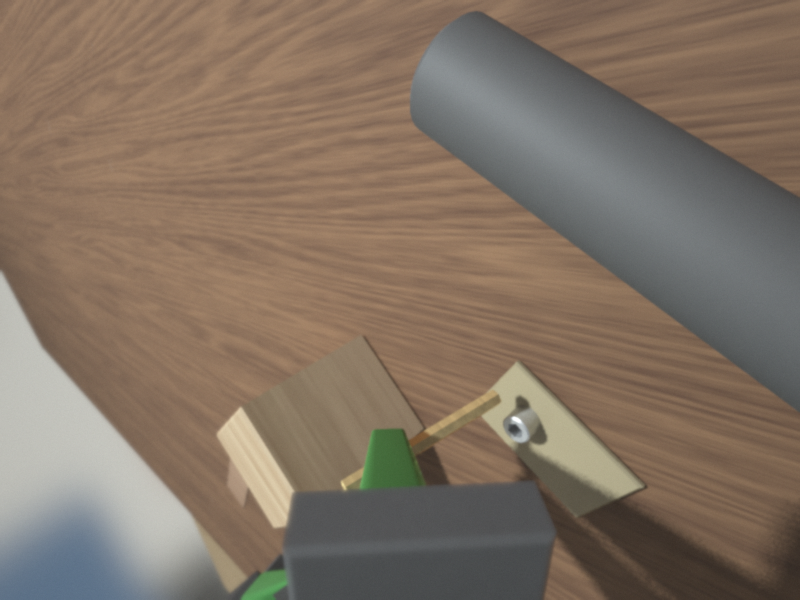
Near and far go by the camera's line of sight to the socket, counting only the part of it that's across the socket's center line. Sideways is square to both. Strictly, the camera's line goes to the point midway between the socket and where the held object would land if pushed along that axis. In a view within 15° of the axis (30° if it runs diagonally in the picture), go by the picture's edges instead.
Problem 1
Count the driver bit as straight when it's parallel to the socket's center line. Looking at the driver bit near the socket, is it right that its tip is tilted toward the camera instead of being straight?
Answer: Yes

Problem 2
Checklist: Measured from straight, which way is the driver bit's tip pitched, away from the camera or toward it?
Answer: The tip is pitched 17° toward the camera.

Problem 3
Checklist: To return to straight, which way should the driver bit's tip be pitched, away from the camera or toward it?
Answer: The tip should be pitched 17° away from the camera.

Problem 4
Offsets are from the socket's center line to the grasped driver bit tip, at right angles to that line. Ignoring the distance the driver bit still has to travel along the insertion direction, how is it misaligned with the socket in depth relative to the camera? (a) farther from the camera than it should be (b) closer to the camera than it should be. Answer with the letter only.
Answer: b

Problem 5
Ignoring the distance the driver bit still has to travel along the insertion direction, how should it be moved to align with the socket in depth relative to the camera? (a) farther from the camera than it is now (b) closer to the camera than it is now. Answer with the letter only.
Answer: a

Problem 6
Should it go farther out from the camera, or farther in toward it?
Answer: Farther out from the camera, 7.0 mm.

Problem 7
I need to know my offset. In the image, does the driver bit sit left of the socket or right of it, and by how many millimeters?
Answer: Left of it, 9.2 mm

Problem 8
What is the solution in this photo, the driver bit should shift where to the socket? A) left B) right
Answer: B

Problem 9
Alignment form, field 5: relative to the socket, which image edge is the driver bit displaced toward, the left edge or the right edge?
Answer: Left edge

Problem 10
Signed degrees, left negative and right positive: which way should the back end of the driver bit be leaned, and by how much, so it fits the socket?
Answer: +11°

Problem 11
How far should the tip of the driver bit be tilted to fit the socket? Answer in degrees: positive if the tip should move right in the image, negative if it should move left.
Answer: -11°

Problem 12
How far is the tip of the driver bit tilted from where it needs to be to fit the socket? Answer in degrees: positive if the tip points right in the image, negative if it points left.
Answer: +11°
